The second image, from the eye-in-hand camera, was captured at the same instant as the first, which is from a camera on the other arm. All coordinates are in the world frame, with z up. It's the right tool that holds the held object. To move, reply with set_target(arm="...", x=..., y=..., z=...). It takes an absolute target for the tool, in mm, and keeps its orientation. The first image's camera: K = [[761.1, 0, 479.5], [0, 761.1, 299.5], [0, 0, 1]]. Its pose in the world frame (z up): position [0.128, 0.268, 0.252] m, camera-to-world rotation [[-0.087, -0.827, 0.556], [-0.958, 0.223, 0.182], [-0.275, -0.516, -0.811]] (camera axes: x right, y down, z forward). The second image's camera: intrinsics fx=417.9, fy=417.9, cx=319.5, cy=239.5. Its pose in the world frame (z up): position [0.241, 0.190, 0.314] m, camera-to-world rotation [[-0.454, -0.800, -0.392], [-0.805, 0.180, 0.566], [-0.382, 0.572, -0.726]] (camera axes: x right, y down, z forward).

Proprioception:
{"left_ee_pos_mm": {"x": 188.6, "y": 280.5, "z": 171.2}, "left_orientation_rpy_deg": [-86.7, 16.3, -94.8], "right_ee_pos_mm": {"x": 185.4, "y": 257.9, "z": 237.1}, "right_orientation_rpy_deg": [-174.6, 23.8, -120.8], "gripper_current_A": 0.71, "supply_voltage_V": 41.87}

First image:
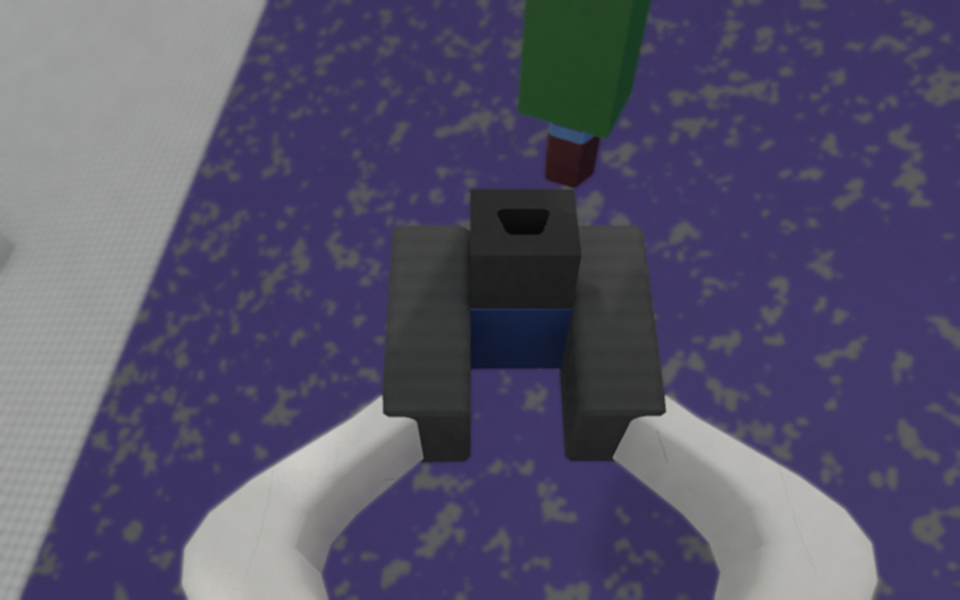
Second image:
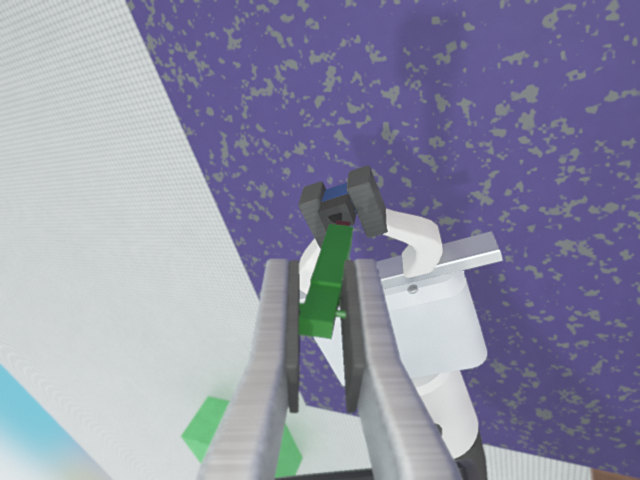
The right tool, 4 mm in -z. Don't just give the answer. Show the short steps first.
Now at {"x": 185.4, "y": 257.9, "z": 237.1}
Move by {"x": 0.0, "y": 0.0, "z": -4.0}
x: 185.4 + 0.0 = 185.4
y: 257.9 + 0.0 = 257.9
z: 237.1 - 4.0 = 233.1
Answer: set_target(arm="right", x=185.4, y=257.9, z=233.1)
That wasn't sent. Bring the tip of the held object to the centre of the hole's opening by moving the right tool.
set_target(arm="right", x=185.7, y=263.6, z=231.2)
